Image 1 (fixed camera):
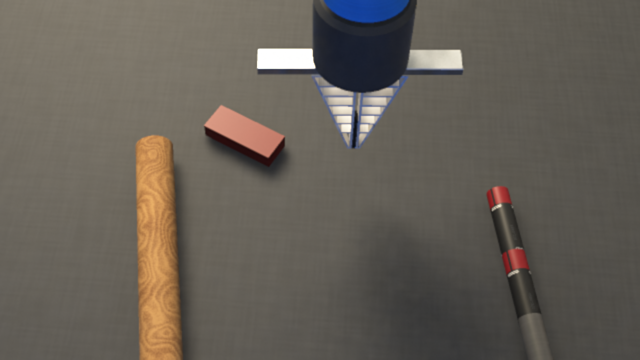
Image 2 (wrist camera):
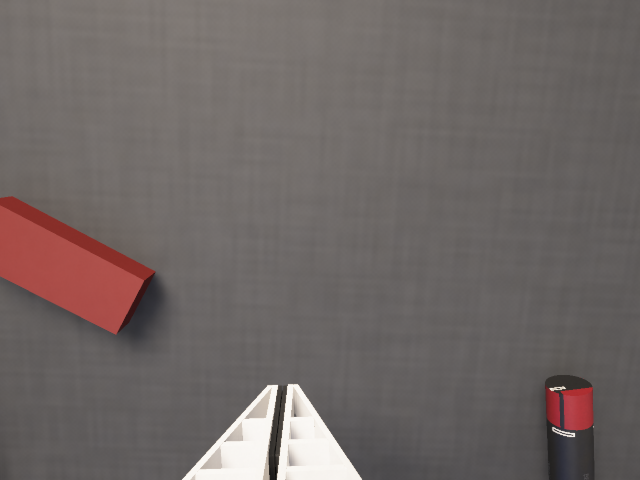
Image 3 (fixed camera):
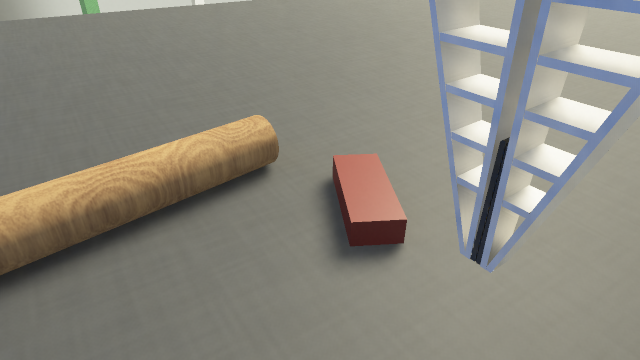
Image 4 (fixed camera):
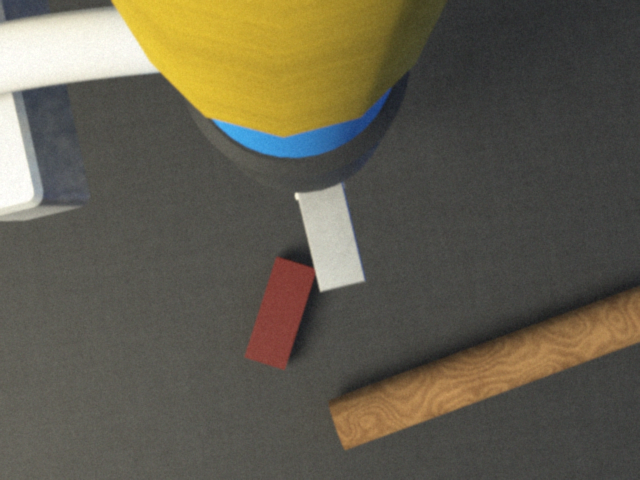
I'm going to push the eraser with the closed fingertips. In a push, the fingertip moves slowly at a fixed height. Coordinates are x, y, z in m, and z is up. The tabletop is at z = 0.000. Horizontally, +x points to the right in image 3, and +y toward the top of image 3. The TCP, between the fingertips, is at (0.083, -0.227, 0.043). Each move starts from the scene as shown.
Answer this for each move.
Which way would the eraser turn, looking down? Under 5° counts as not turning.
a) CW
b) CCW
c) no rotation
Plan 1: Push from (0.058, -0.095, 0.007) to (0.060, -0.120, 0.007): c
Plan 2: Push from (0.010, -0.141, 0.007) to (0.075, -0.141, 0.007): a
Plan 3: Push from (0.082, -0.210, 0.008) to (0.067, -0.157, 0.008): c
